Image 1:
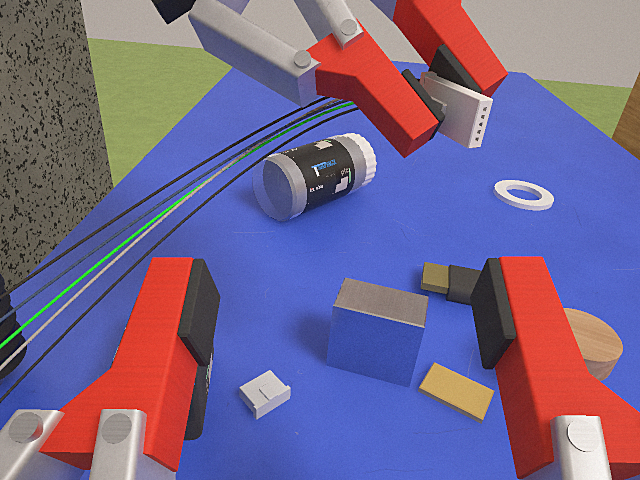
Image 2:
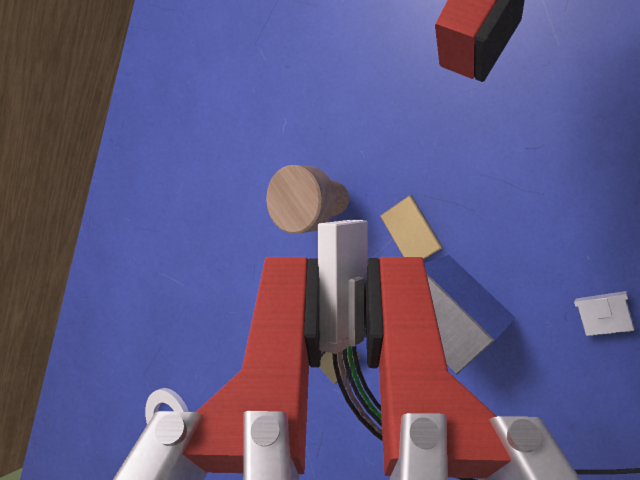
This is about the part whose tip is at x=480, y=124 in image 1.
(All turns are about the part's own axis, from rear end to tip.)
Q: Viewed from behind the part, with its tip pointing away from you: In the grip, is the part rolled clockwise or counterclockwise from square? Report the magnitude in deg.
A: 31° counterclockwise
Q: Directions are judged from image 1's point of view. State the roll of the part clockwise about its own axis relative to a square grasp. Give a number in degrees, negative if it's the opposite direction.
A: 31
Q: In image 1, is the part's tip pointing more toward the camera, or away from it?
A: toward
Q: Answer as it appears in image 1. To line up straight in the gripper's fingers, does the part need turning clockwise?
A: no
